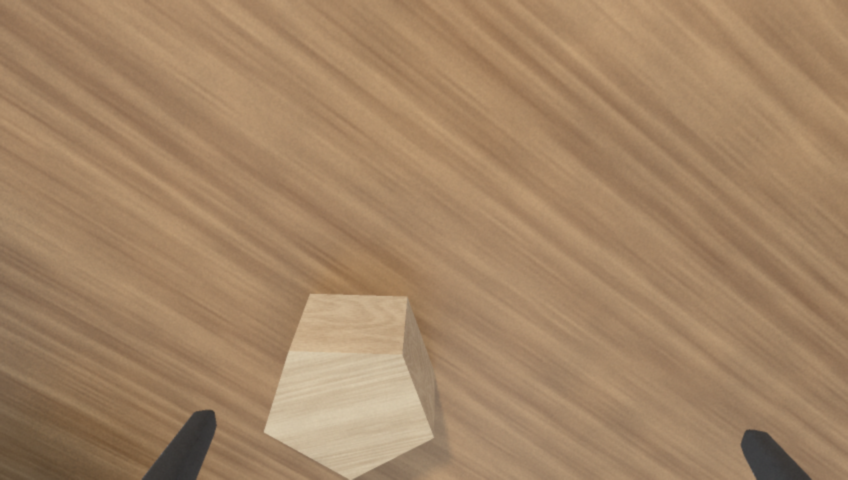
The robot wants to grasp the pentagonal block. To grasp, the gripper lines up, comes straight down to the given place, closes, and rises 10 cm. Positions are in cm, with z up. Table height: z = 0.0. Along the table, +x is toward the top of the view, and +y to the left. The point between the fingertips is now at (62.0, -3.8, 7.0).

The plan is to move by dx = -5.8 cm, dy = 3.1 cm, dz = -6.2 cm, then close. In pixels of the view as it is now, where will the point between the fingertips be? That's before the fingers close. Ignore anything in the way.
(358, 425)

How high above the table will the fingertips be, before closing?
0.7 cm

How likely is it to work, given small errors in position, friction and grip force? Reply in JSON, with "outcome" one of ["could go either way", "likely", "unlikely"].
{"outcome": "unlikely"}
